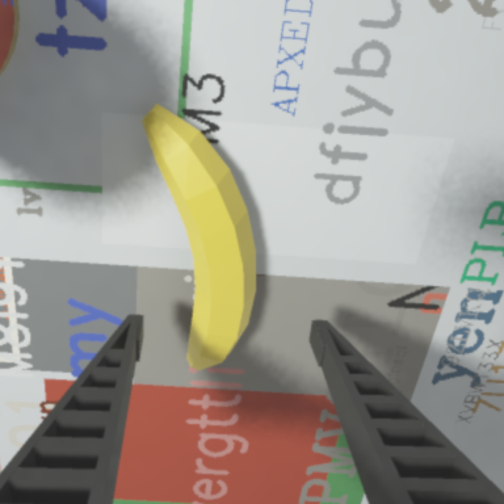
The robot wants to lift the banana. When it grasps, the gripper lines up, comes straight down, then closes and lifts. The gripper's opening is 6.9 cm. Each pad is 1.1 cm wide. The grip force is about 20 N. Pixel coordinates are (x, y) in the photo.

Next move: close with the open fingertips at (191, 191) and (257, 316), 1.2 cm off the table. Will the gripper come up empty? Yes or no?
Yes
